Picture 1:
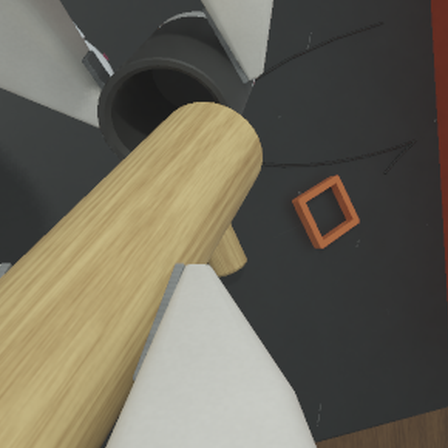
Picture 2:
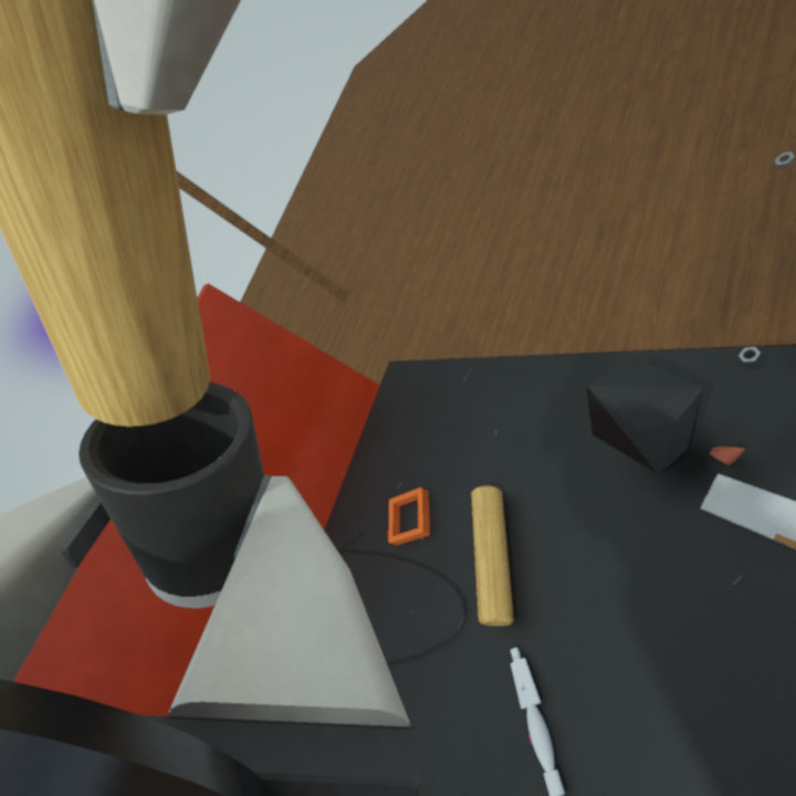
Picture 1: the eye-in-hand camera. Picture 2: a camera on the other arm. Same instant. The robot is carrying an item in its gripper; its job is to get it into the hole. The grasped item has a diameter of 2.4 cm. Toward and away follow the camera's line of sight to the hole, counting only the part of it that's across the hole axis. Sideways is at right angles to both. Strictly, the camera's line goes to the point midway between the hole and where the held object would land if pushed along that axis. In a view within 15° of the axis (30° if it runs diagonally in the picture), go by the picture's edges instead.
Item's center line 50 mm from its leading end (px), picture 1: (113, 275)
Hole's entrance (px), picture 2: (169, 428)
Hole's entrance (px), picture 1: (165, 121)
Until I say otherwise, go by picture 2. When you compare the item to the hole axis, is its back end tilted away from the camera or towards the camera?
Towards
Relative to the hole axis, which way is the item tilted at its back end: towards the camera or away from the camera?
Towards
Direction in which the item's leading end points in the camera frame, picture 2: [-0.16, 0.70, 0.70]
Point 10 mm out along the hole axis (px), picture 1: (153, 140)
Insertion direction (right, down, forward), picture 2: [-0.05, 0.76, 0.65]
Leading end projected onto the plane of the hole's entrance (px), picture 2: (150, 394)
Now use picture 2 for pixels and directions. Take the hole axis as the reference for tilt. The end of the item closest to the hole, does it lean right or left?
It leans left.
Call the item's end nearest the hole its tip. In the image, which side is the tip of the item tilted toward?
Left
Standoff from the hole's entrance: 1.7 mm
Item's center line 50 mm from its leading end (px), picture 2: (66, 111)
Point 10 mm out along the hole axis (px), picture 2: (154, 387)
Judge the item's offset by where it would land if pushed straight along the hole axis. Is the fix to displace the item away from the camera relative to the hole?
No
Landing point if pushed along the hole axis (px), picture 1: (214, 144)
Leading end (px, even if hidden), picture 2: (148, 387)
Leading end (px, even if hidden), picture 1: (213, 147)
